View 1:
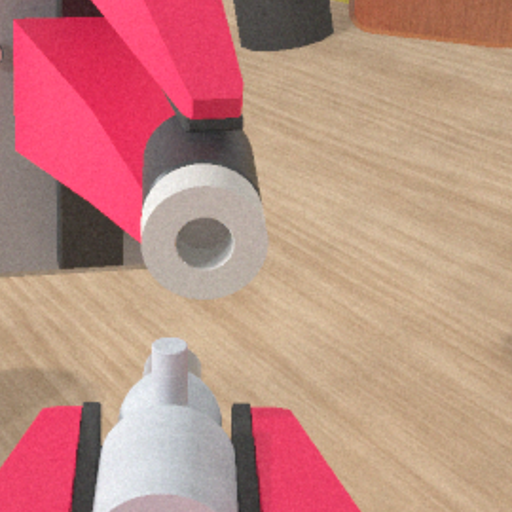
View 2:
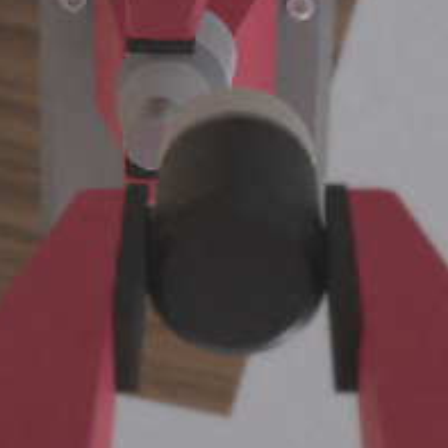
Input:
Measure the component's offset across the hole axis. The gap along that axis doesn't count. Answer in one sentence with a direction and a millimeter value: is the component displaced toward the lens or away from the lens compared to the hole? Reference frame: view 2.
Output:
It is displaced 3.9 mm away from the lens.
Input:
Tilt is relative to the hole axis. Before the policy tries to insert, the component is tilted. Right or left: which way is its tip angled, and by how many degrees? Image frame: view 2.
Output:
Left, 3.9 degrees
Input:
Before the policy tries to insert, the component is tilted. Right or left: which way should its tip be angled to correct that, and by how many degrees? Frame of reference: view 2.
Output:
Right, 3.9 degrees
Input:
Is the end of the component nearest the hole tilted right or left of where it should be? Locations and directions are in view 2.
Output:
left
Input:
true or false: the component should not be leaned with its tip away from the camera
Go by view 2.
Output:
false
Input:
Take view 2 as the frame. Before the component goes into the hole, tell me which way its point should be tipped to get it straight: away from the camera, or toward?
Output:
Away
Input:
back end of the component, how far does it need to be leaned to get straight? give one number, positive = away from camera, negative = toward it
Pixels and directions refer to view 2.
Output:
-2.0°
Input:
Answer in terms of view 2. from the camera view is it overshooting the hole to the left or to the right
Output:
to the left
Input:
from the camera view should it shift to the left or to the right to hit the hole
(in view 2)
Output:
to the right
